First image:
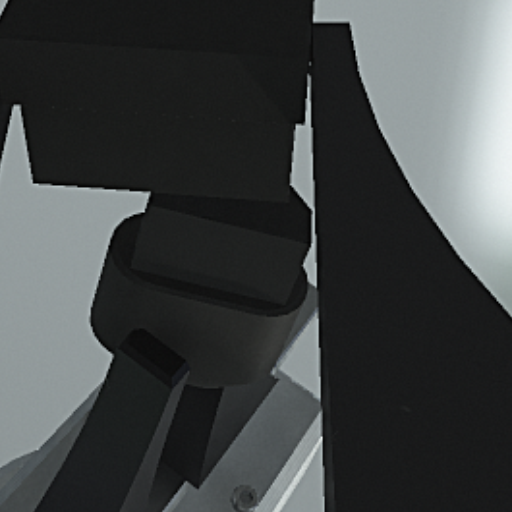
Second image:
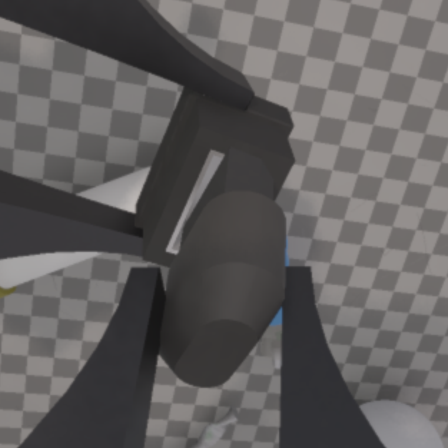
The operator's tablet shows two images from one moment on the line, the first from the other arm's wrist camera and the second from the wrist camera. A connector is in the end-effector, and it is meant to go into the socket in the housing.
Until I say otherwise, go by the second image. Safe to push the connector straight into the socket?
Not yet. Tilt the connector's back end 10 degrees right and 11 degrees toward the camera, pivoting on its tip. Move the connector 2.9 mm left and 7.7 mm away from the camera. Then slide it straight in.
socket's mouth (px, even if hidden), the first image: (172, 136)
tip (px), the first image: (234, 196)
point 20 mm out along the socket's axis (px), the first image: (178, 240)
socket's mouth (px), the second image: (217, 211)
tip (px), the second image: (230, 197)
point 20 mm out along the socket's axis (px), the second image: (225, 270)
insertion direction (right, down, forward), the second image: [-0.16, -0.51, 0.84]
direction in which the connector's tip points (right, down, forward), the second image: [0.00, -0.68, 0.73]
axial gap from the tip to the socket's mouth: 8.7 mm
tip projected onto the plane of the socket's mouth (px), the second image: (226, 174)
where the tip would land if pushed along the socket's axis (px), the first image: (234, 148)
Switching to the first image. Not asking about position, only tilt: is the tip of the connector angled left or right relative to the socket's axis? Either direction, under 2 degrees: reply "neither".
right
